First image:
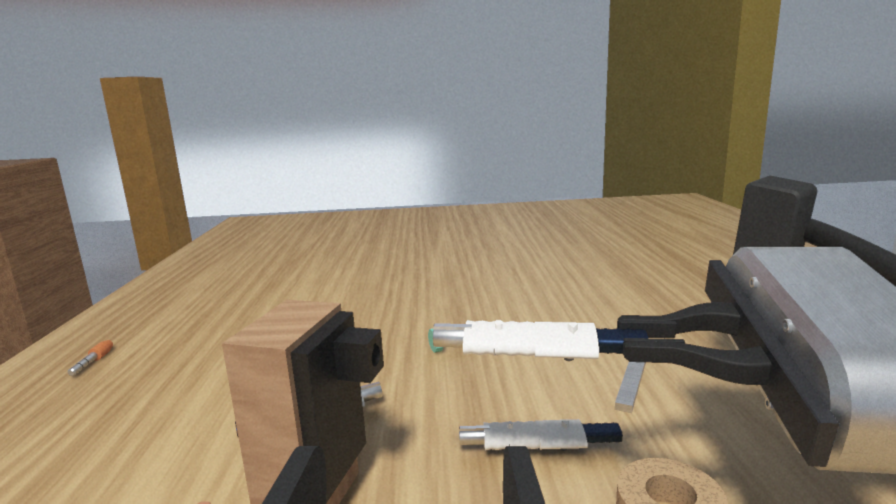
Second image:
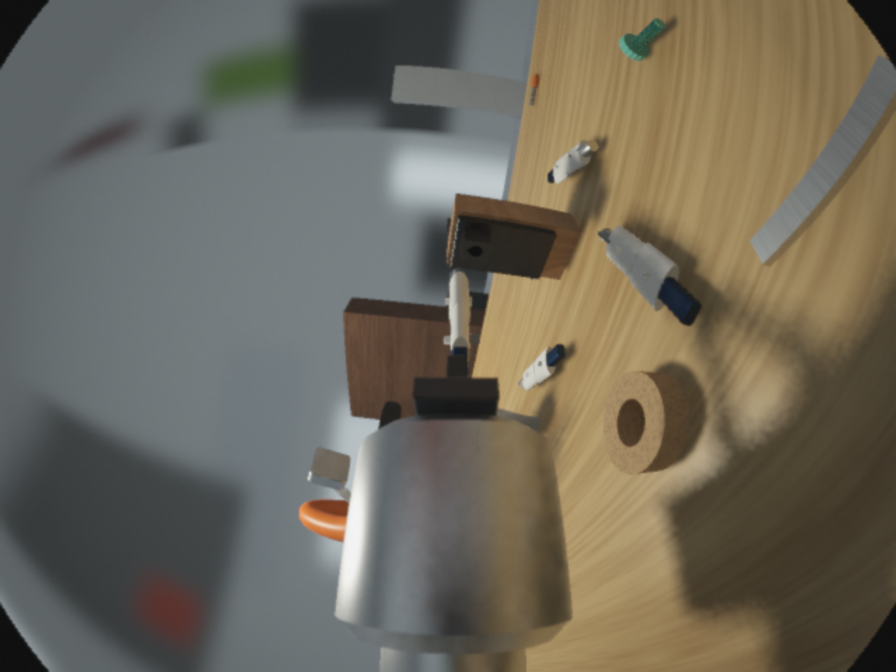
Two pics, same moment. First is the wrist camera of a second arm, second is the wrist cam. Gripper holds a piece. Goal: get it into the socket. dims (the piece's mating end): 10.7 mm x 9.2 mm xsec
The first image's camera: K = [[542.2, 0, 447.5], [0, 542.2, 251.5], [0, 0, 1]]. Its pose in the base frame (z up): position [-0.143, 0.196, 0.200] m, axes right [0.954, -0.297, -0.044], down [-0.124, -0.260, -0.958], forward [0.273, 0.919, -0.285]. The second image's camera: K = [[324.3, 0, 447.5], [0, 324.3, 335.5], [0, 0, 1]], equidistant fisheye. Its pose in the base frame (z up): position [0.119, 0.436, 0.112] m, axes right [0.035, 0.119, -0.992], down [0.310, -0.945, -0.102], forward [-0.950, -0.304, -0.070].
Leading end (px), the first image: [434, 336]
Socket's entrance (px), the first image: [375, 355]
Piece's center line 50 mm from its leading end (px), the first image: [547, 339]
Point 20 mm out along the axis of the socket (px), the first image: [416, 359]
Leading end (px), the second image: [459, 274]
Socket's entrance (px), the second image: [475, 251]
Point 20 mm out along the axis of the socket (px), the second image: [476, 268]
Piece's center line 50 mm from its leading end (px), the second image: [459, 326]
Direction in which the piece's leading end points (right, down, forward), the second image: [0.02, -0.69, 0.72]
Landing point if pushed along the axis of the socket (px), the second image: [459, 248]
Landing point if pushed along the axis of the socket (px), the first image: [374, 331]
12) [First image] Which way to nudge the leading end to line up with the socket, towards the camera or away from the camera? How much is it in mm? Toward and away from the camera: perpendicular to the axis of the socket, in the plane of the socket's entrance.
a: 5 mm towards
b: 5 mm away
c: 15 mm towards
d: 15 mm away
b
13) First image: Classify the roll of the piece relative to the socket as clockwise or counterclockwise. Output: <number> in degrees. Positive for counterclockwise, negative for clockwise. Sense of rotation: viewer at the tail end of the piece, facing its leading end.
8
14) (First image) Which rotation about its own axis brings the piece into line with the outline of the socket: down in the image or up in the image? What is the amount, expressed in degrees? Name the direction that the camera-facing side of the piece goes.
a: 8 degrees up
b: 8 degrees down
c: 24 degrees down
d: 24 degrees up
a
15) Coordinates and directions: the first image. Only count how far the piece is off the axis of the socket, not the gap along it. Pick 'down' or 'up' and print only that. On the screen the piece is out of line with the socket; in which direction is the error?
up
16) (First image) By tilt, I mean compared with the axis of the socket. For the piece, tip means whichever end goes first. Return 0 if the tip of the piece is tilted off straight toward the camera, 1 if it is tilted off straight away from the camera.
0
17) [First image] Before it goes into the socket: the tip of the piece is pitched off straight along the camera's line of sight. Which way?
Toward the lens
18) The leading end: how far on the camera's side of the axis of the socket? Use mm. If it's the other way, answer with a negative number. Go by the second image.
3
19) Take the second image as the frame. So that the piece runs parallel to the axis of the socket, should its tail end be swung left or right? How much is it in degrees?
Left, 1 degree
